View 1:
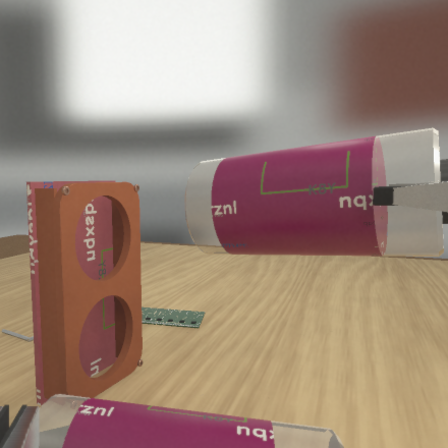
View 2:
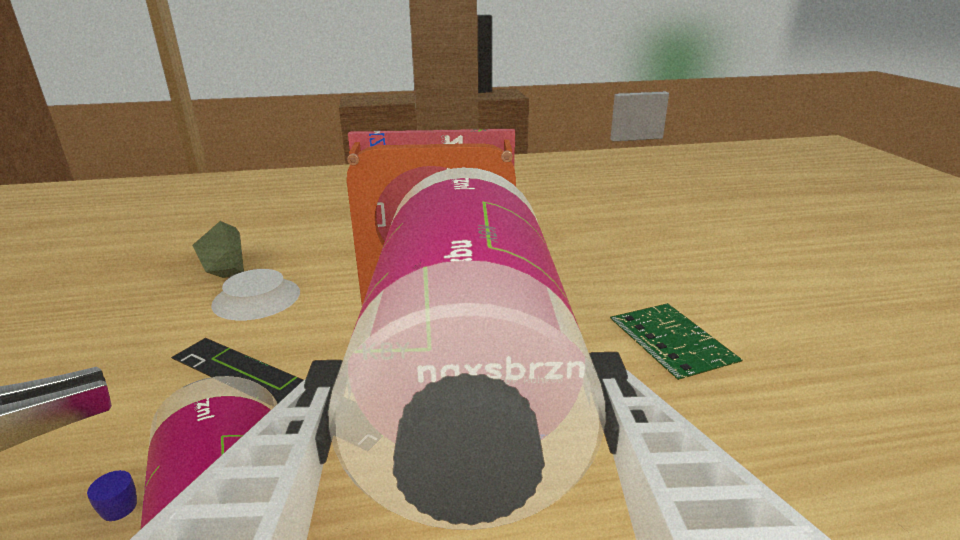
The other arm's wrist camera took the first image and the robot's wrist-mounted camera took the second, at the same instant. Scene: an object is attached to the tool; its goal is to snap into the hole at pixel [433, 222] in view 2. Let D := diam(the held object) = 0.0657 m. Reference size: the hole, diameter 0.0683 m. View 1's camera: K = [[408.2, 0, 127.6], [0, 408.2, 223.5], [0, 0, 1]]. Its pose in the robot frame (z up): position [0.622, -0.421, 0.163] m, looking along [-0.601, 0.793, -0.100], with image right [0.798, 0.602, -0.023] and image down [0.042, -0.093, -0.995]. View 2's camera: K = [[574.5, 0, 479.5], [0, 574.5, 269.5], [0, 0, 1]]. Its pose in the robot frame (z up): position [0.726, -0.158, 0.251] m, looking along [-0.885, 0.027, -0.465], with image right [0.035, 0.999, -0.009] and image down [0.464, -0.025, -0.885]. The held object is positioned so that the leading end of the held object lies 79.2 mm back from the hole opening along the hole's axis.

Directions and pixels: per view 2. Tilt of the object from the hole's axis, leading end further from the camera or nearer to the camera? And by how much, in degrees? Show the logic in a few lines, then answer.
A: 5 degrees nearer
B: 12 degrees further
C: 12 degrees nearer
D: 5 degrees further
Leading end at [465, 239]
50 mm back along its center line: [465, 286]
If it were straight, that would be at [466, 296]
The difference has a component of 9.4 px nearer to the camera
At about 2.37 px/mm, that's 9.4 / 2.37 = 4.0 mm
Its back end leans asin(4.0 / 50) = 5° that way, so its leading end points further from the camera
So: D

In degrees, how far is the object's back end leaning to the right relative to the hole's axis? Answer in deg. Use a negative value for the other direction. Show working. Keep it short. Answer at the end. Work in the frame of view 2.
Leading end at [465, 239]
50 mm back along its center line: [465, 286]
If it were straight, that would be at [466, 296]
The difference has a component of 1.5 px to the left
At about 2.72 px/mm, that's 1.5 / 2.72 = 0.6 mm
Its back end leans asin(0.6 / 50) = 1° that way, so its leading end points to the right
So: -1

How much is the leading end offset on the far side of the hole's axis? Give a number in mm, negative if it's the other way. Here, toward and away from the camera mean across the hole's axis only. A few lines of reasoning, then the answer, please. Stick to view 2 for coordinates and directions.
View 2: leading end at [465, 239], hole at [433, 222]
View 1: leading end at [206, 207], hole at [105, 238]
Let g be the gap along the axis, d the offset away from view 2's camera, and s the offset to the right in view 2
s ≈ 16.4 mm
In view 2 it looks 6.2 mm out along the axis: 0.39 g + 0.92 d - 0.06 s = 6.2
In view 1 it looks 69.4 mm out along the axis: 0.77 g + 0.07 d + 0.64 s = 69.4
Solving: g = 78.8 mm, d = -25.6 mm
So: -25.6

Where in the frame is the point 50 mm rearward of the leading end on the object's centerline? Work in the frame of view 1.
[278, 202]

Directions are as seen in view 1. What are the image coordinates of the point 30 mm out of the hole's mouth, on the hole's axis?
[135, 240]

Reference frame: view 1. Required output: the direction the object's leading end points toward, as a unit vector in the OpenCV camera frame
[-0.79, 0.04, 0.61]

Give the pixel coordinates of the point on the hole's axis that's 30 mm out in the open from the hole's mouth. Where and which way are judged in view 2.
[431, 243]

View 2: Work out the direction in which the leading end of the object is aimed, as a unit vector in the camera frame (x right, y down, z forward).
[-0.03, -0.39, 0.92]

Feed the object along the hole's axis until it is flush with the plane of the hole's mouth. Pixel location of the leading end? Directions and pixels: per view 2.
[463, 181]

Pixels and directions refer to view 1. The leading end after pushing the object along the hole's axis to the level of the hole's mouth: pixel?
[118, 205]

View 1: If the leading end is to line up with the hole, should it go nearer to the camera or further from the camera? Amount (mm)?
nearer, 15.1 mm
